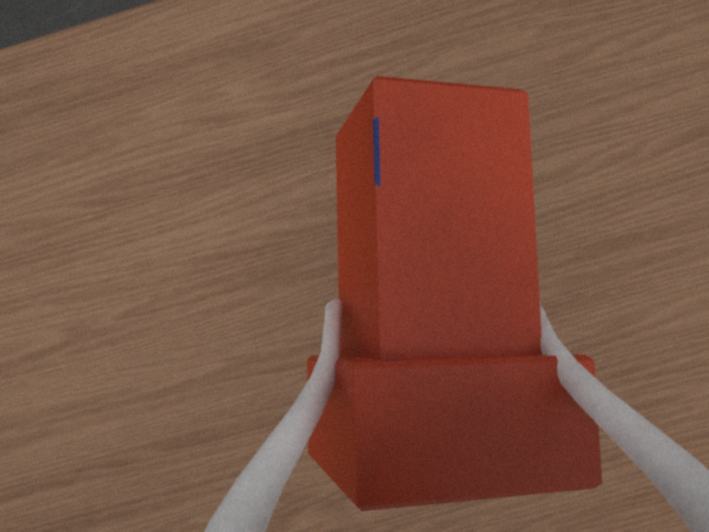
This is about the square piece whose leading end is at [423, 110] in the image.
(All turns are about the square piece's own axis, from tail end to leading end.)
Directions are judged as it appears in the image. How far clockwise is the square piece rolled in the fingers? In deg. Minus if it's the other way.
18

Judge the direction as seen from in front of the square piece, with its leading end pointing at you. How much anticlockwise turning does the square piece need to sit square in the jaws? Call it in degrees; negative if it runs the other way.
-18
